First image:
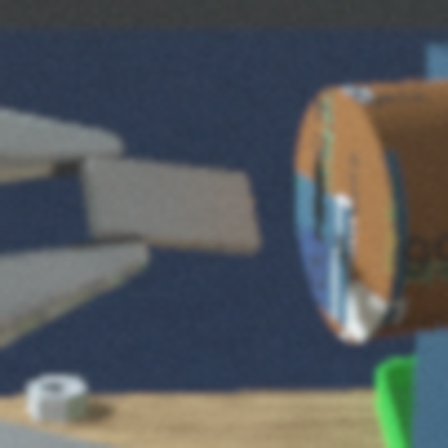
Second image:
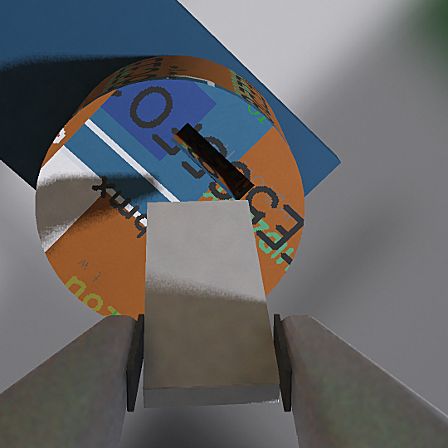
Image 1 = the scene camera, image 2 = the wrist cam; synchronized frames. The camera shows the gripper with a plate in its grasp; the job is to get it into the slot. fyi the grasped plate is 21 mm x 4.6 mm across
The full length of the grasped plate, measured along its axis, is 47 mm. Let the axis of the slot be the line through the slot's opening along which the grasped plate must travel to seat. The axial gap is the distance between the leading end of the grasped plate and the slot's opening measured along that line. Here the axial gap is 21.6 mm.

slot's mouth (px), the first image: x=319, y=201
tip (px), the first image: x=249, y=214
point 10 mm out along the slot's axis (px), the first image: x=283, y=204
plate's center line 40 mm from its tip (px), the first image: x=115, y=199
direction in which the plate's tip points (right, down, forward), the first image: [0.82, 0.12, 0.56]
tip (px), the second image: x=197, y=209
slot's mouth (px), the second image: x=212, y=162
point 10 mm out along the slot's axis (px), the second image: x=213, y=175
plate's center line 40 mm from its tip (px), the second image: x=209, y=359
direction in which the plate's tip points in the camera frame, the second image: [-0.06, -0.51, 0.86]
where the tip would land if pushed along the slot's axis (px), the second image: x=198, y=177
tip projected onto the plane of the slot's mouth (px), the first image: x=326, y=206

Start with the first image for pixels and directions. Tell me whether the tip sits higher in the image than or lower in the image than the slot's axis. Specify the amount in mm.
lower, 1.6 mm

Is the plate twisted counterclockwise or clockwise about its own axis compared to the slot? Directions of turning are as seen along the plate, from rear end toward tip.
counterclockwise

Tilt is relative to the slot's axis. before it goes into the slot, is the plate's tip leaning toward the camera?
no

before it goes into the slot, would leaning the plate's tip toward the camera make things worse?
no

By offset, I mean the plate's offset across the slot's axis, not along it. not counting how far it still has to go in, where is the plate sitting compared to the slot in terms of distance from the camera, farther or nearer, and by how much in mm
nearer, 4.8 mm

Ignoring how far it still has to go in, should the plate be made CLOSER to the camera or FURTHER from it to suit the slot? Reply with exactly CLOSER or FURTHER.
FURTHER

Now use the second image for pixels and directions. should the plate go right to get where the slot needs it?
yes

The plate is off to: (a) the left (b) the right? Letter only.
a
